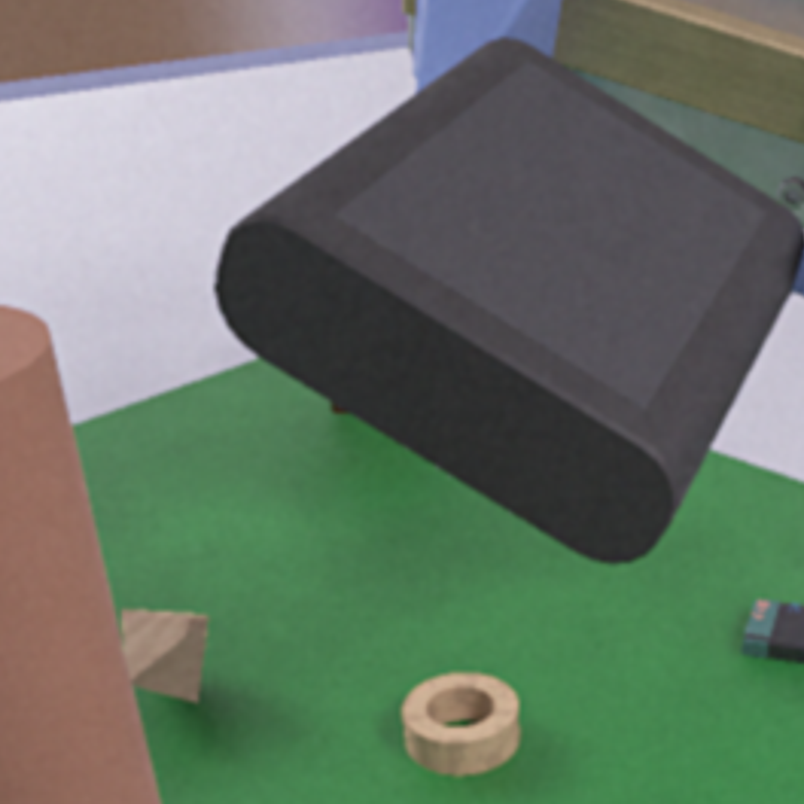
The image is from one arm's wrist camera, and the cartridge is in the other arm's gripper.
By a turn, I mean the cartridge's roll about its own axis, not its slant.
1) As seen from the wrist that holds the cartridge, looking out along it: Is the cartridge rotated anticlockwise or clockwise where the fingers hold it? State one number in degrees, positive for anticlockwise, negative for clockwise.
+13.8
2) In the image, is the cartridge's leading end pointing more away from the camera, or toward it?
toward
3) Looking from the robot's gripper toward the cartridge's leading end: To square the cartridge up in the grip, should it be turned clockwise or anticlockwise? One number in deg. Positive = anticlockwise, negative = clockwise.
-13.8
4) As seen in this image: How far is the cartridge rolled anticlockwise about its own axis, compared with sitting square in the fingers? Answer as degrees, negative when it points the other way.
-13.8
